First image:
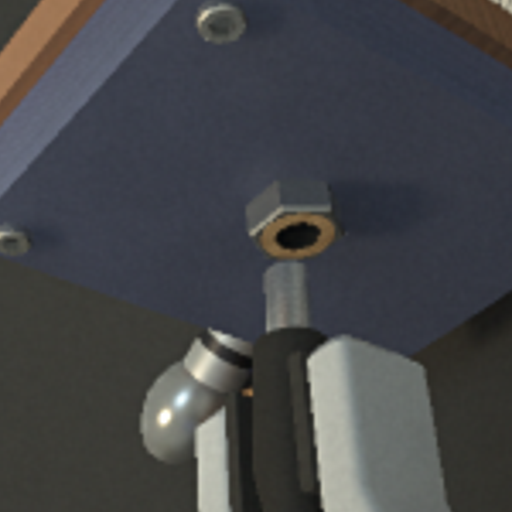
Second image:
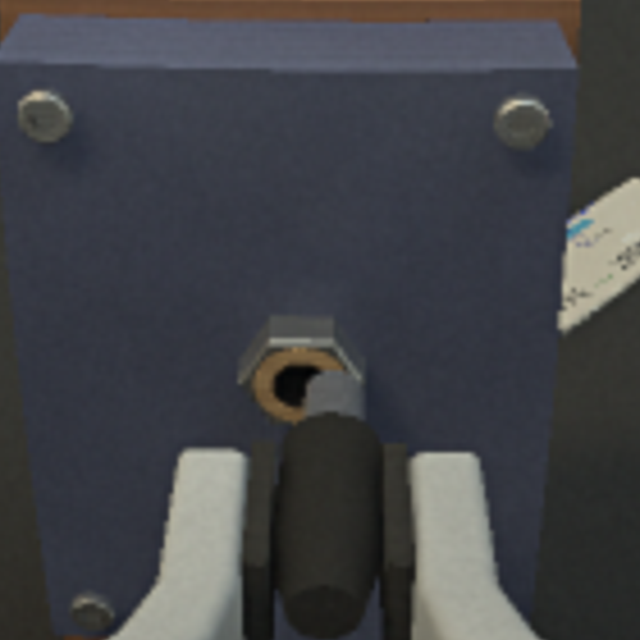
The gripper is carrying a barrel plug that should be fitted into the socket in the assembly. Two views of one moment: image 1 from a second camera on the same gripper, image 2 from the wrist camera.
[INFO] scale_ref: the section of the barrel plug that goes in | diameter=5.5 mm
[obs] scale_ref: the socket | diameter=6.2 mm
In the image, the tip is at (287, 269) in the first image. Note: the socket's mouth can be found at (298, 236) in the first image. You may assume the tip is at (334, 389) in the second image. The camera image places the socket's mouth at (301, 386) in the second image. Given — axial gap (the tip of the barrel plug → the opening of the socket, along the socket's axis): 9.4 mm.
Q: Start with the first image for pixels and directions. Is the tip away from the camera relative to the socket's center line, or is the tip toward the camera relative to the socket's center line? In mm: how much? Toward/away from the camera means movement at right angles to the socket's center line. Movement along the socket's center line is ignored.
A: Toward, 6.9 mm
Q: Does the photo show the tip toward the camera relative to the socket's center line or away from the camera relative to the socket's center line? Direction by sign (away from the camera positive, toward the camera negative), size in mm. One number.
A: -6.9
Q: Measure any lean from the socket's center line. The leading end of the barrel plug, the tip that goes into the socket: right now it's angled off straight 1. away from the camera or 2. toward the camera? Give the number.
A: 1
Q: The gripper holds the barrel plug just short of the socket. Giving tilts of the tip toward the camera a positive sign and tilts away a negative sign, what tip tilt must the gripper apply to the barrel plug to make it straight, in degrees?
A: +2°
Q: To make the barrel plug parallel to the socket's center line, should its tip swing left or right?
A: Left
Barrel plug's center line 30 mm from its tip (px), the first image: (295, 500)
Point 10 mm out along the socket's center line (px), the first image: (306, 300)
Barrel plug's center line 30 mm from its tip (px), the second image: (325, 584)
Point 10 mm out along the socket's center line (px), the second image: (299, 442)
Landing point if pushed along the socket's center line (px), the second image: (335, 337)
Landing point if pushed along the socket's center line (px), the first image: (279, 207)
